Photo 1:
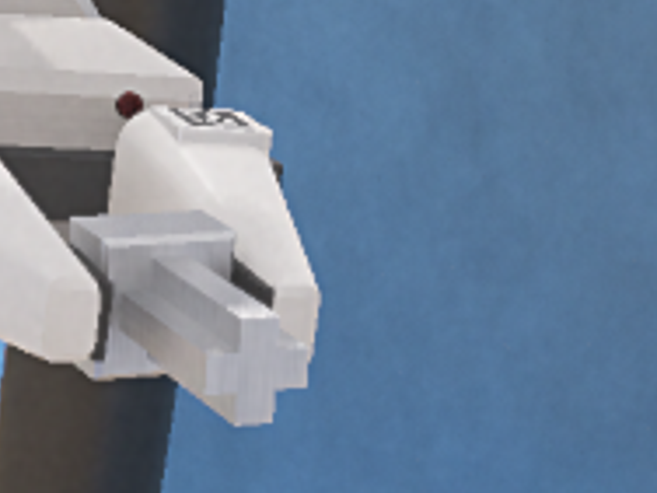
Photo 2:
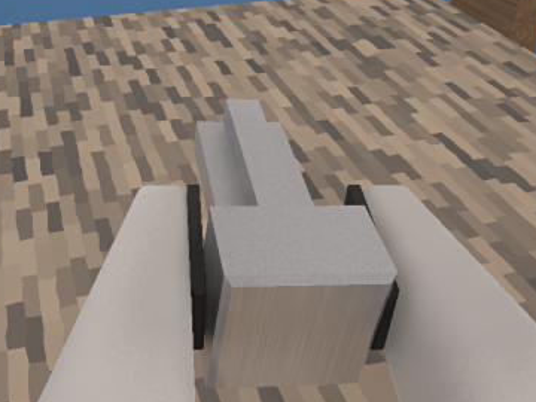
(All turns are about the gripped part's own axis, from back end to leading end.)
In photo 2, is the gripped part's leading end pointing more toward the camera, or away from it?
Away

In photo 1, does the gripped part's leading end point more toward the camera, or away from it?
Toward

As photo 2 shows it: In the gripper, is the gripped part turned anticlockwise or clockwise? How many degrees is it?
4° clockwise

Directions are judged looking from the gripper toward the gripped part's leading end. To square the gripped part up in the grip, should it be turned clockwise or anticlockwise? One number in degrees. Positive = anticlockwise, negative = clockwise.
+4
